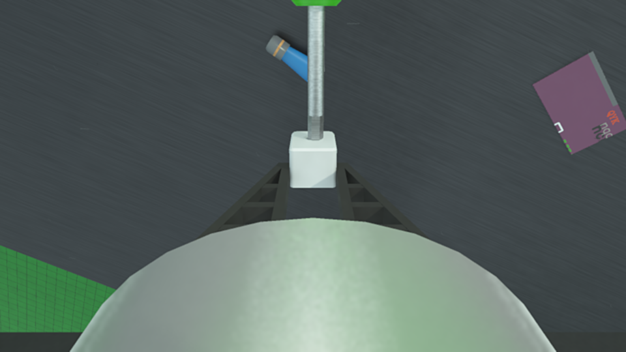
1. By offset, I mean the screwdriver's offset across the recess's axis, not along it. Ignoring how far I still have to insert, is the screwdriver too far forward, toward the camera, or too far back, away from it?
It's too far forward.
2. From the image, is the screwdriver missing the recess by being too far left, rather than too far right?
No
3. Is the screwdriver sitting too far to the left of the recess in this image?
No
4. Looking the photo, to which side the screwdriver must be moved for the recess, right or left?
Left
